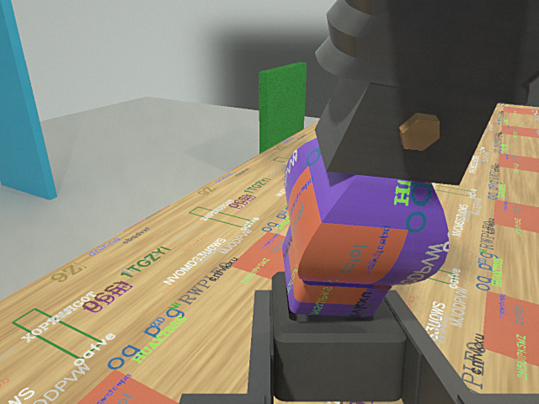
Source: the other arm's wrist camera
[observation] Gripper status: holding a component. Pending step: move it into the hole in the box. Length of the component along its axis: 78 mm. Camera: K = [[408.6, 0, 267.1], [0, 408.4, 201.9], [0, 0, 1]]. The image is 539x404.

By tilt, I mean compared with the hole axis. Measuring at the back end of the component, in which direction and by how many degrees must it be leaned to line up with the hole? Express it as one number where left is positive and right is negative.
+15°

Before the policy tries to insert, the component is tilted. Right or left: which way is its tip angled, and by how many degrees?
Left, 15 degrees

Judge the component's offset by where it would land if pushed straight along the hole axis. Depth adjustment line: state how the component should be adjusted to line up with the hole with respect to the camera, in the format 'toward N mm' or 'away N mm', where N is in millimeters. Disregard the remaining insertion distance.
away 5 mm

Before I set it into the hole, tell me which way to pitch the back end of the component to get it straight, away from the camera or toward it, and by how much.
Away from the camera by 29°

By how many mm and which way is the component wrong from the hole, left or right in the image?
1 mm left

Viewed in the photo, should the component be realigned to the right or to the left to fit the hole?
Right

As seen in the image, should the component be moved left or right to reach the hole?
Right

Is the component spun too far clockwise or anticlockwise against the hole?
anticlockwise

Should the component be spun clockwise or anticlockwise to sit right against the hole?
clockwise
